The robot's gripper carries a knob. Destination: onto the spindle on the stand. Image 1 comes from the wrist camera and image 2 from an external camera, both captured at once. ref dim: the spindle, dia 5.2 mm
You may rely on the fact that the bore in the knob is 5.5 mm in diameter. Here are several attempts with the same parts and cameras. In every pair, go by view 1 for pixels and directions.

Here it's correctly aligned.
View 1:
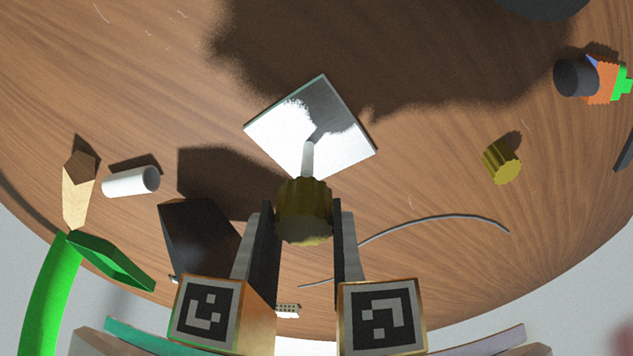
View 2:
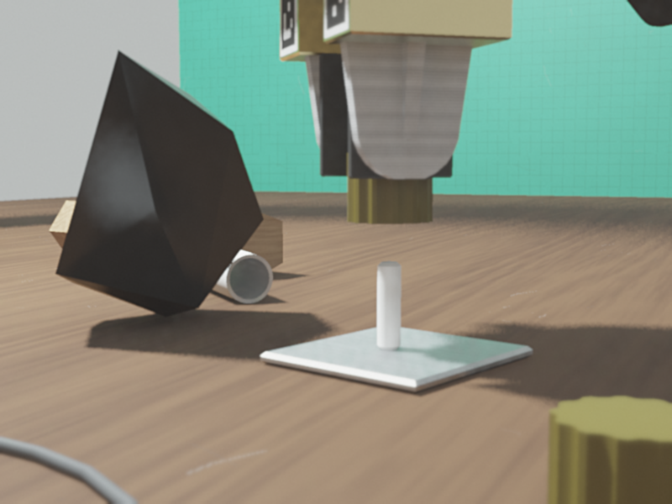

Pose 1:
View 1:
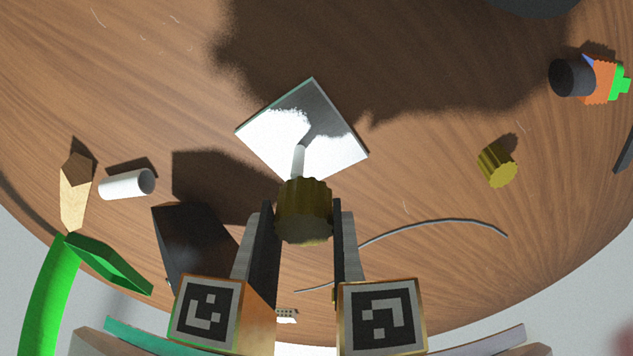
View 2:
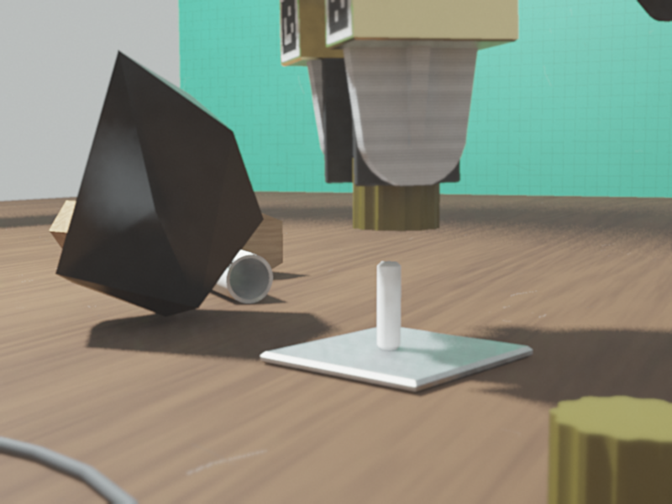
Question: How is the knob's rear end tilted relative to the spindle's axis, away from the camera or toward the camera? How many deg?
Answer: 0°
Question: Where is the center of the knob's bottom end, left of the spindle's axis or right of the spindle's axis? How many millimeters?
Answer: 3.9 mm right
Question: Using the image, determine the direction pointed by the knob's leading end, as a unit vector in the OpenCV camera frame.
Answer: [0.02, -0.69, 0.72]

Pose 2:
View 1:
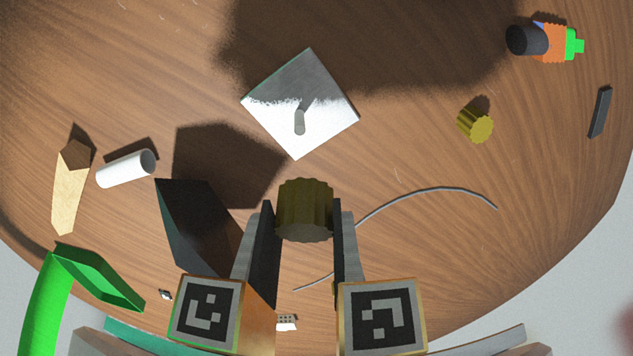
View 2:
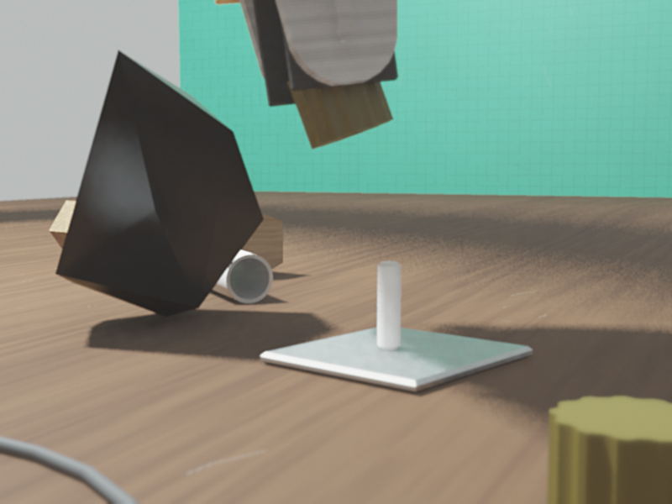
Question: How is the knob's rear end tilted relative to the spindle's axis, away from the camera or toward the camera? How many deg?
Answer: 19° away
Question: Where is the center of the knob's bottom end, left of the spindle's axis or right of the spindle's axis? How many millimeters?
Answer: 0.9 mm right
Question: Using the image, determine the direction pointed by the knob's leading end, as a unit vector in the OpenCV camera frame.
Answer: [0.03, -0.84, 0.54]

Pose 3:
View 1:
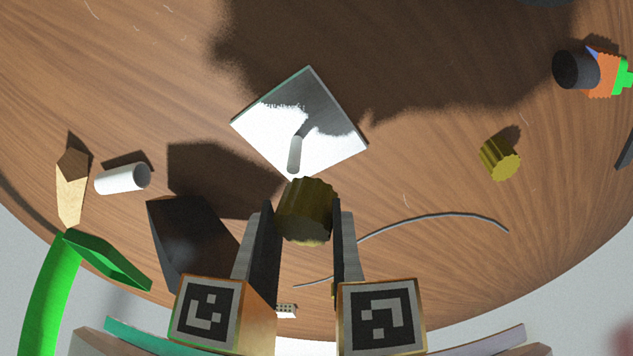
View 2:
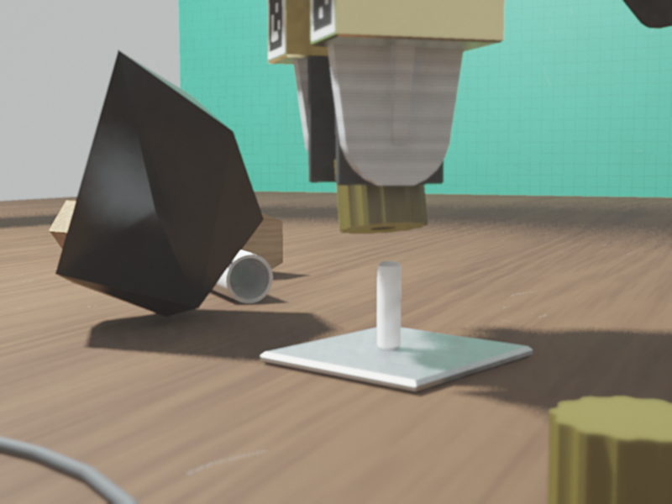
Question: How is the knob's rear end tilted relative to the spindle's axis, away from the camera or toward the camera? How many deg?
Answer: 2° away
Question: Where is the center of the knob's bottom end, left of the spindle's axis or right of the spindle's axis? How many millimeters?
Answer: 7.4 mm right
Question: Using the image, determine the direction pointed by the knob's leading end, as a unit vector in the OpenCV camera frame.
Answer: [0.22, -0.71, 0.67]

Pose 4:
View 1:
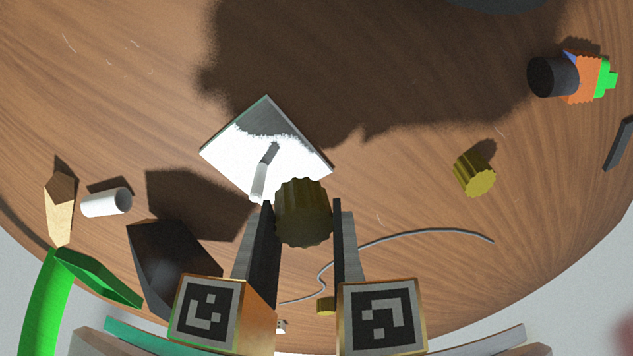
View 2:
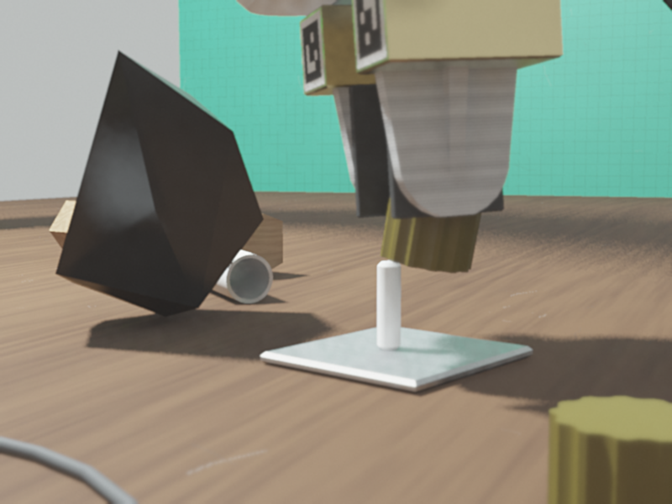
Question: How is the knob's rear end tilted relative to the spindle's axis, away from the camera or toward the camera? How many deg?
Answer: 9° toward
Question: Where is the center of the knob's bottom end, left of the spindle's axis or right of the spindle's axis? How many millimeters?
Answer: 16.4 mm right
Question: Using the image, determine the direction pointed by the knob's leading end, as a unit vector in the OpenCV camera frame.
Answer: [-0.15, -0.56, 0.81]
